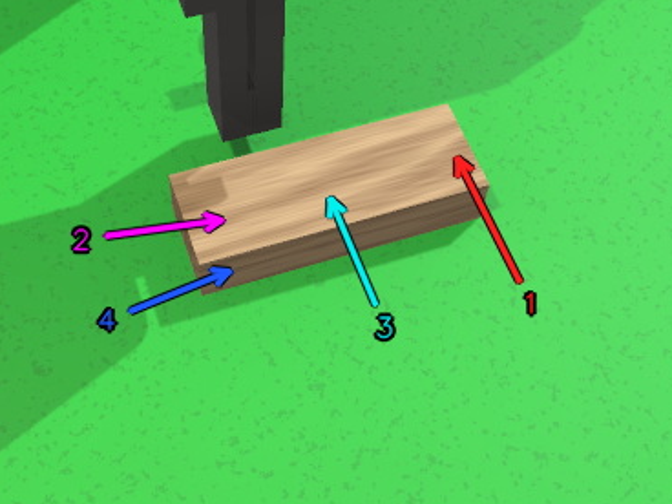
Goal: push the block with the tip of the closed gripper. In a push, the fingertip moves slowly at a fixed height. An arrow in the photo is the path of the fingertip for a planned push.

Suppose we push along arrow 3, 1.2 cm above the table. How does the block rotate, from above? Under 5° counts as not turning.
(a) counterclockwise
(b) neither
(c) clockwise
b
